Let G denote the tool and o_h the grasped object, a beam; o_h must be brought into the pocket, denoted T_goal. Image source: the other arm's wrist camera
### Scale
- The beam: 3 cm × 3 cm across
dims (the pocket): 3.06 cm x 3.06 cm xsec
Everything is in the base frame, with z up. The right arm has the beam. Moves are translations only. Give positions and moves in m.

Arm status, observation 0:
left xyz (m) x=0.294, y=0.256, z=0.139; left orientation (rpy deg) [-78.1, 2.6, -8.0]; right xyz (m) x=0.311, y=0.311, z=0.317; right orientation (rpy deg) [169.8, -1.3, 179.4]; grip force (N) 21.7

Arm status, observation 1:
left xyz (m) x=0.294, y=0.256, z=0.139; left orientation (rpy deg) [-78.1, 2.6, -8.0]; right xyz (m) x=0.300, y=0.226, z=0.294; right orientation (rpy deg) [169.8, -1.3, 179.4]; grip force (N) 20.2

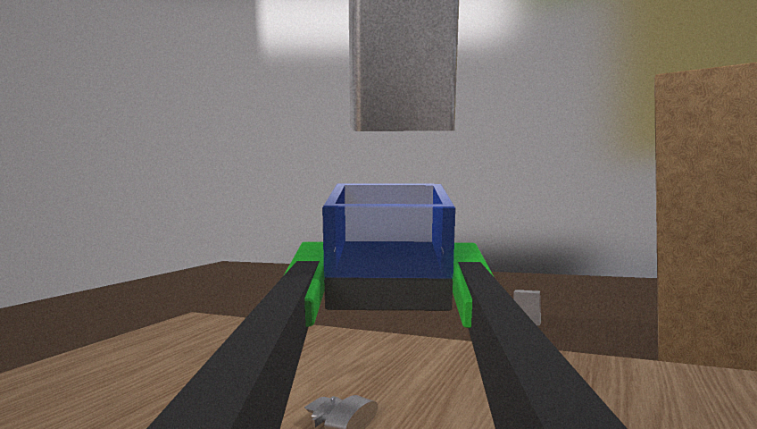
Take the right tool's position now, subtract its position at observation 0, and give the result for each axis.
x=-0.011, y=-0.085, z=-0.023

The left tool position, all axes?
x=0.294, y=0.256, z=0.139

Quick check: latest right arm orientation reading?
[169.8, -1.3, 179.4]

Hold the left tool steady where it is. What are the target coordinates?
x=0.294, y=0.256, z=0.139
